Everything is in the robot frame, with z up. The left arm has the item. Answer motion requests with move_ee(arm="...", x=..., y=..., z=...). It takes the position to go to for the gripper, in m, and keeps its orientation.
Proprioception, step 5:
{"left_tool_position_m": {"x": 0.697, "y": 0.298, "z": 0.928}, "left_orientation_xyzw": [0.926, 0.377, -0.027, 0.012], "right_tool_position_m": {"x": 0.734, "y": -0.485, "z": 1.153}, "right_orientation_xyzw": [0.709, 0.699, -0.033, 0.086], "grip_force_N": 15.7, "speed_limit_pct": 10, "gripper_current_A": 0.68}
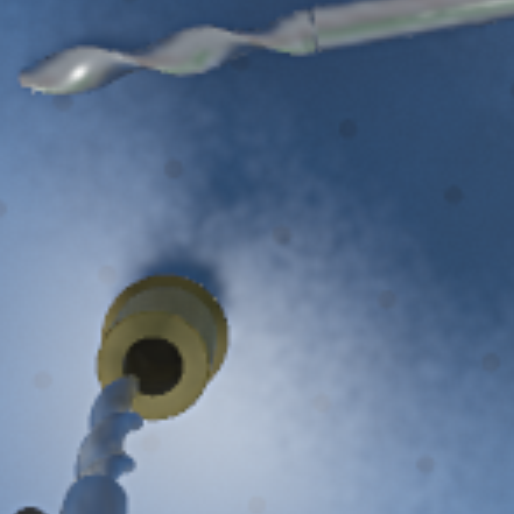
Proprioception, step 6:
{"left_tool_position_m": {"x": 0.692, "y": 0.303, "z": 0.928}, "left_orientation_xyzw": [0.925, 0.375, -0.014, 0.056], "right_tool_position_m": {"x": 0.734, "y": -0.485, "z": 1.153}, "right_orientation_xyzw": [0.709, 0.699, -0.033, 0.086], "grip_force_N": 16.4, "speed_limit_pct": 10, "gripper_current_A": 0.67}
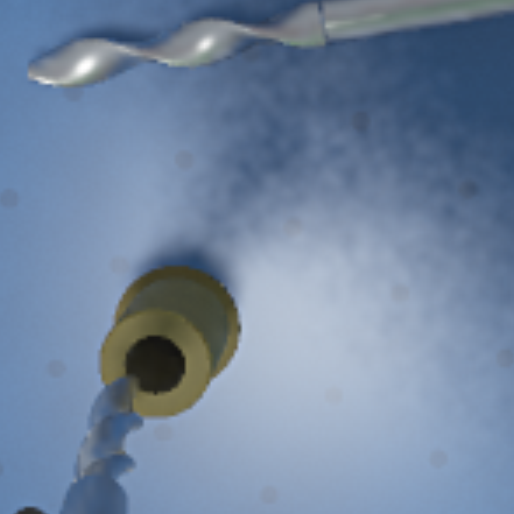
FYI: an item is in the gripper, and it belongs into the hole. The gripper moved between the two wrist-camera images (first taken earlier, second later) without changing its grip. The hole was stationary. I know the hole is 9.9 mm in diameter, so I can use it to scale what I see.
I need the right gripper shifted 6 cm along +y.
move_ee(arm="right", x=0.734, y=-0.425, z=1.153)
